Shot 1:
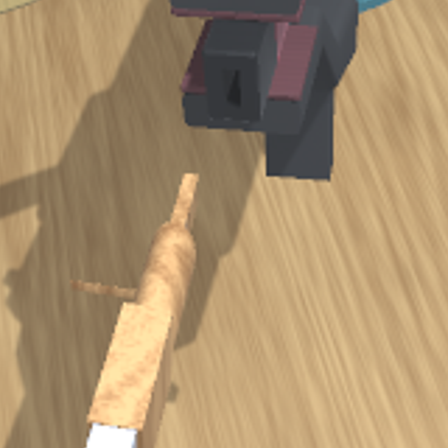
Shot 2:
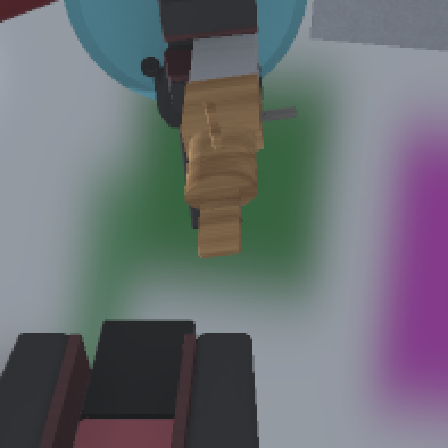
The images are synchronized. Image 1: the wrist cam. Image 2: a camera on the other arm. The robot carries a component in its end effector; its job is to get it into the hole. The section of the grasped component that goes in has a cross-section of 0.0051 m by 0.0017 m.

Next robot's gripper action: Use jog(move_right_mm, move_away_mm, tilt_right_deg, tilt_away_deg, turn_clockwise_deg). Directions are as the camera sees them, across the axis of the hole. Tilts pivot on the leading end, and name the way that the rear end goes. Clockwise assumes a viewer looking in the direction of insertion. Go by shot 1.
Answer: jog(0.8, -7.9, -2, 3, -7)
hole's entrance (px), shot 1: [231, 88]
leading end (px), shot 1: [191, 189]
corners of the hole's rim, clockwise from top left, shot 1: [221, 68], [238, 70], [241, 107], [224, 106]
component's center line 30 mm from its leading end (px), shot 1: [141, 369]
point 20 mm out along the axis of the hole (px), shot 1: [196, 194]
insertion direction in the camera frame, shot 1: [0.18, -0.77, 0.61]
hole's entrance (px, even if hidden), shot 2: [152, 338]
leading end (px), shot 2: [219, 250]
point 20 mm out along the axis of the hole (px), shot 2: [171, 226]
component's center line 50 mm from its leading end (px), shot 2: [225, 69]
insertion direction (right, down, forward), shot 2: [0.00, 0.66, -0.75]
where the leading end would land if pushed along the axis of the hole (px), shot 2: [212, 318]
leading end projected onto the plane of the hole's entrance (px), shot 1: [209, 132]
